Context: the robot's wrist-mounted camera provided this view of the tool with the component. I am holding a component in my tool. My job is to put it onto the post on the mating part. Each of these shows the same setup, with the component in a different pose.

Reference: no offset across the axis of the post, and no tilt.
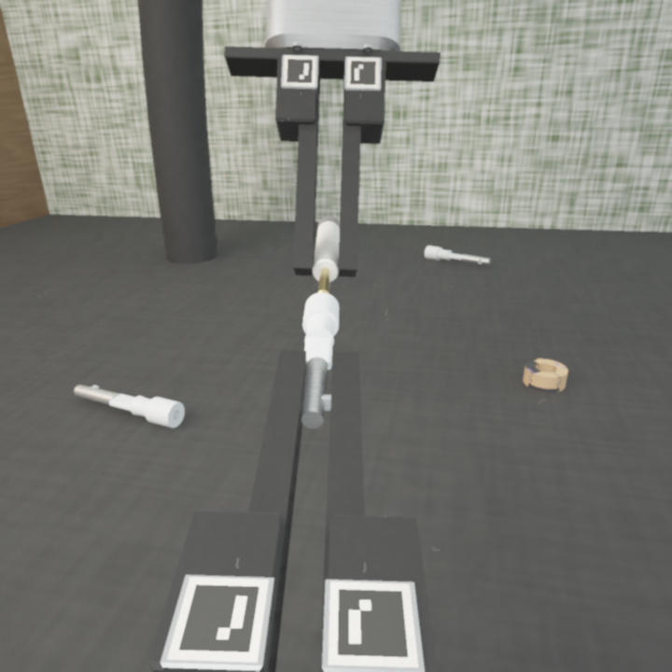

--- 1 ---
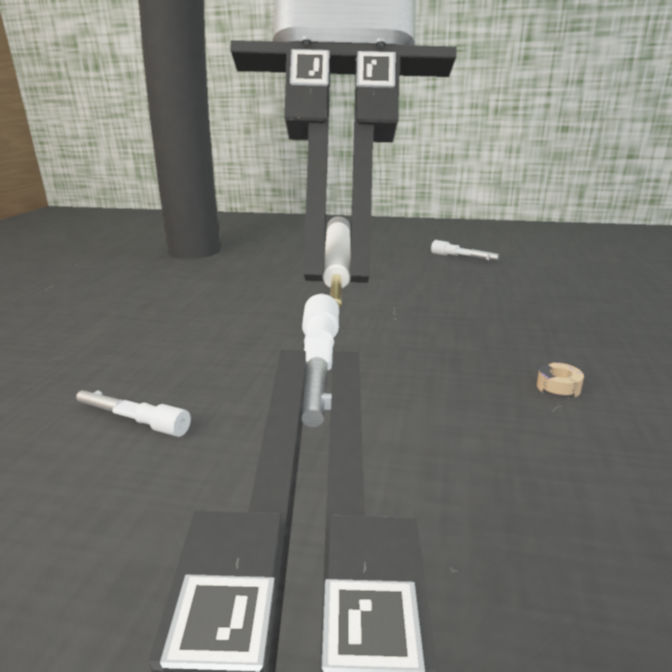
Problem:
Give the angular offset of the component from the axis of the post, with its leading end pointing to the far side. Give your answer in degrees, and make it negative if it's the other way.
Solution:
3

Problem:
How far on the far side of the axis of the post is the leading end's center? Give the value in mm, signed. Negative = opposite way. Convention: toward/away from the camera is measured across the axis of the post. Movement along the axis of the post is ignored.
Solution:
2.2
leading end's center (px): [321, 309]
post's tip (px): [335, 305]
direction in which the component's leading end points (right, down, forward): [0.02, -0.50, 0.86]

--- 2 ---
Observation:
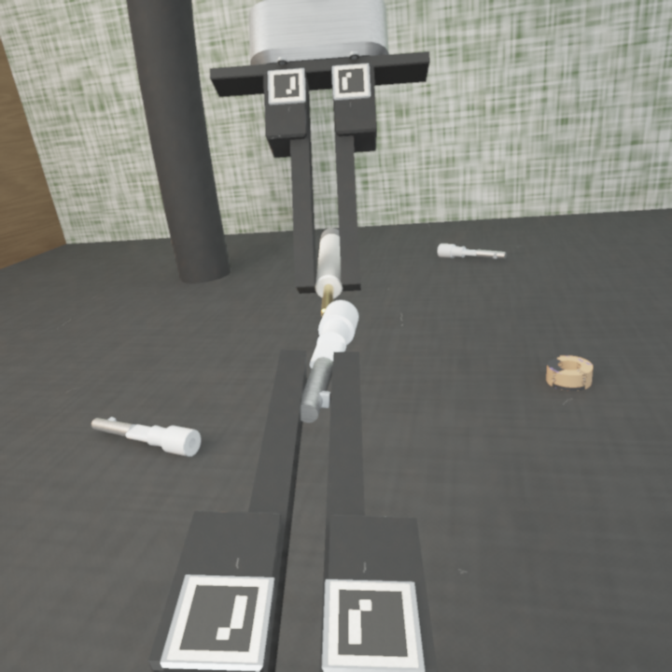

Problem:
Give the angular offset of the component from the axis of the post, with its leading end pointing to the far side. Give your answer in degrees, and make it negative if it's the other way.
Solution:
4

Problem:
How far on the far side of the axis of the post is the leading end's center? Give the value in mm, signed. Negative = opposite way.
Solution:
-0.4
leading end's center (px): [341, 315]
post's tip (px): [326, 314]
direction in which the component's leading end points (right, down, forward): [0.15, -0.44, 0.88]

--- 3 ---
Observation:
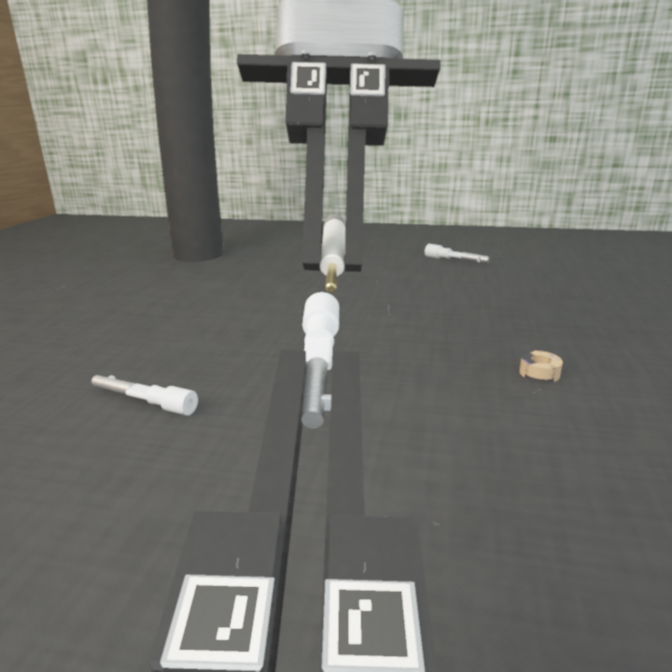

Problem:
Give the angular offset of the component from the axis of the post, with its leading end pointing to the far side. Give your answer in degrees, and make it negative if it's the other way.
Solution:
0

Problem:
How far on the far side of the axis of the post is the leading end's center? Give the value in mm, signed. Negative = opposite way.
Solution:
-3.9
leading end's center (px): [322, 307]
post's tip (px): [331, 288]
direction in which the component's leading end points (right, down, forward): [0.02, -0.52, 0.85]

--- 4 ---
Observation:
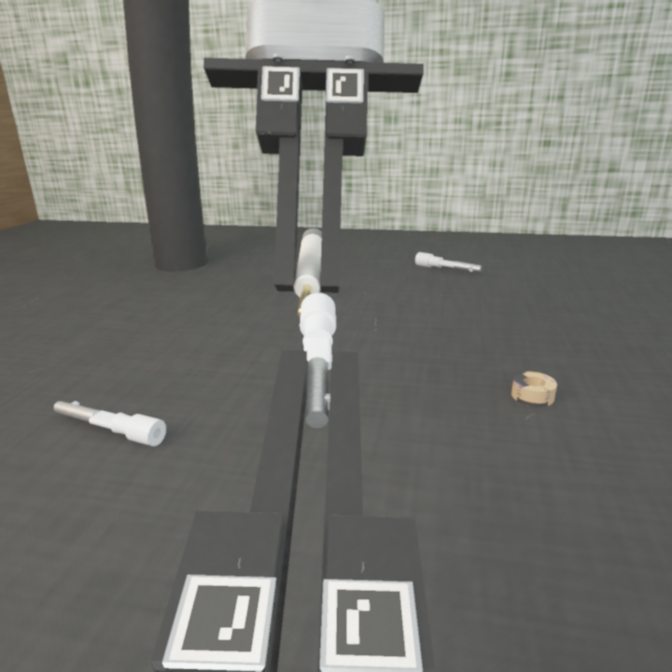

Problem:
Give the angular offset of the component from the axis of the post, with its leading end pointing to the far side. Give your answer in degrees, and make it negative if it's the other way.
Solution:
1

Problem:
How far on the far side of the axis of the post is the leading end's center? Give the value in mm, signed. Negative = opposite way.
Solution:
-4.7
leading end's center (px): [318, 308]
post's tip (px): [303, 314]
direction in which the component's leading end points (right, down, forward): [-0.02, -0.52, 0.86]

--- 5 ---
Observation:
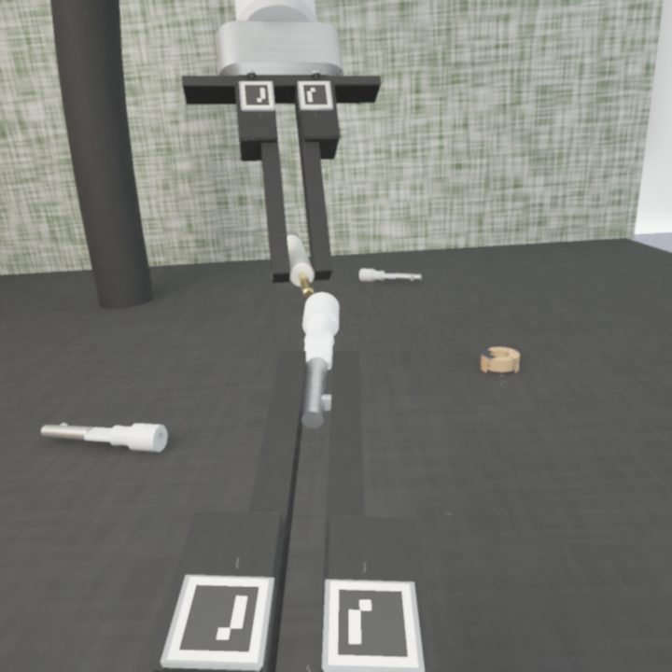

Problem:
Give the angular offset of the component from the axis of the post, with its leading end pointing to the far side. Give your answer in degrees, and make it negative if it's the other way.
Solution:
-2

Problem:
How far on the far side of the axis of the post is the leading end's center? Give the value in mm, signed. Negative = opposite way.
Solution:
-2.0
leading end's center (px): [322, 307]
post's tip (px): [308, 294]
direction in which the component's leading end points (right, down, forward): [0.02, -0.52, 0.85]
